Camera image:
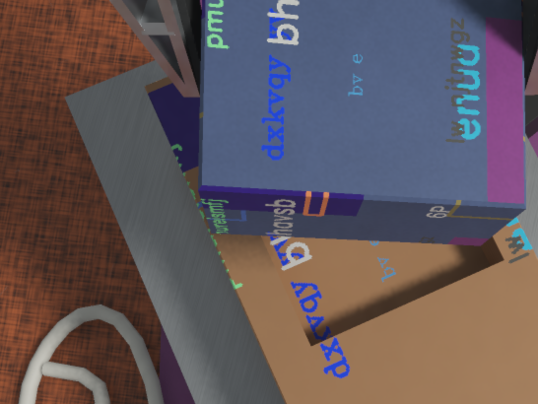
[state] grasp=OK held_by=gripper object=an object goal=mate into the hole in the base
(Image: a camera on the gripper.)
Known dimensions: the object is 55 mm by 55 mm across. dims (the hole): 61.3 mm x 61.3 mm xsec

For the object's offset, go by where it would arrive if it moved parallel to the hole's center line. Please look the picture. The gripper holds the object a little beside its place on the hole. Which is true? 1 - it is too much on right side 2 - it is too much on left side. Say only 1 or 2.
2
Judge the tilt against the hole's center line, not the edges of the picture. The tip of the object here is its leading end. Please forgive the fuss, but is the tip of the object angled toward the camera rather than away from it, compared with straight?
No
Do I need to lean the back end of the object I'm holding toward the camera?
No.
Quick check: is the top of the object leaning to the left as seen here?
No.
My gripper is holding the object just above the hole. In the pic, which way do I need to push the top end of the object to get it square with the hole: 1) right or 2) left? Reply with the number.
2
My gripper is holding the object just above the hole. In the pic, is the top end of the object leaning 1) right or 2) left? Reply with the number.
1
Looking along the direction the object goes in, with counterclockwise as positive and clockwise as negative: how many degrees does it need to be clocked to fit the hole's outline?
25°
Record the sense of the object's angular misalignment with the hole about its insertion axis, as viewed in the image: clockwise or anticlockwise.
clockwise
